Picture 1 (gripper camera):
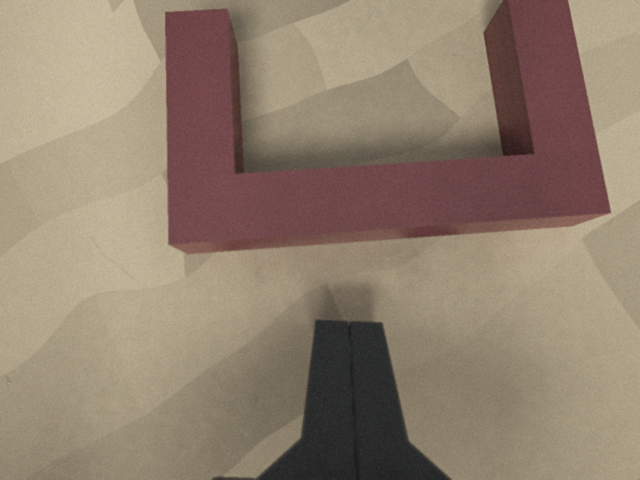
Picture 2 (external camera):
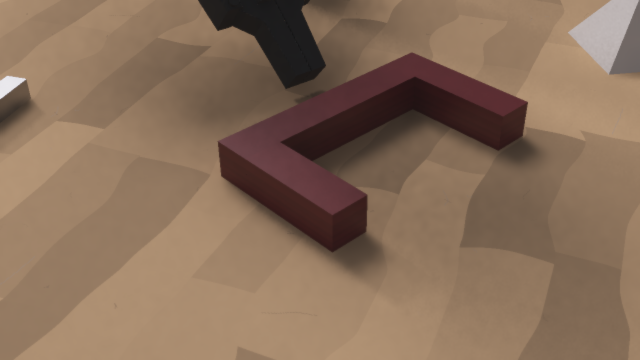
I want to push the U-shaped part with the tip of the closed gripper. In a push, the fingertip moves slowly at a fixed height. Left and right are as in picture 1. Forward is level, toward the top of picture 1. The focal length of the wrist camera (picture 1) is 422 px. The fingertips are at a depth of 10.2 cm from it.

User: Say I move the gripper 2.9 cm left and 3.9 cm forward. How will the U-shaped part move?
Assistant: It slides, and turns clockwise by about 15° (seen from above).
